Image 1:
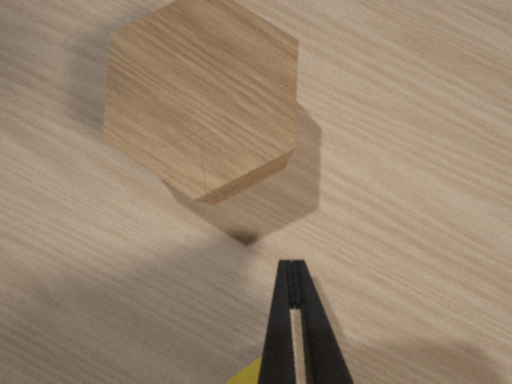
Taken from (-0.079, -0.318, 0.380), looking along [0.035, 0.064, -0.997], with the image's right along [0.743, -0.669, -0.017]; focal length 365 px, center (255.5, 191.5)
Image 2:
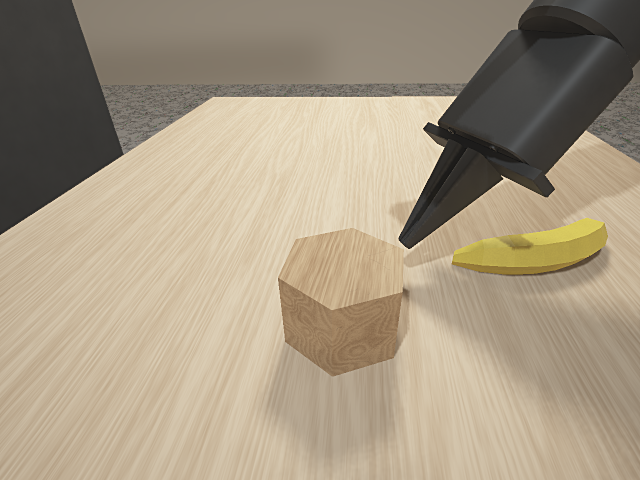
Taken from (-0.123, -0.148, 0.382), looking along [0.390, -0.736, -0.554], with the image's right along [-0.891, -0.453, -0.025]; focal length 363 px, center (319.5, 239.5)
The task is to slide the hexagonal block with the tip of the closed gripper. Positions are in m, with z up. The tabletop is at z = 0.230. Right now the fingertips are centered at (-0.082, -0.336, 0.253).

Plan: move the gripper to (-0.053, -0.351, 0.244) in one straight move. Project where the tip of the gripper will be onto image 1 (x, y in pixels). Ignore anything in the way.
(373, 235)

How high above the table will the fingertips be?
0.014 m

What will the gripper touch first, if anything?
Nothing

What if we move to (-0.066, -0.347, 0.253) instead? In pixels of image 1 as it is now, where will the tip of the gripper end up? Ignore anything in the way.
(345, 254)
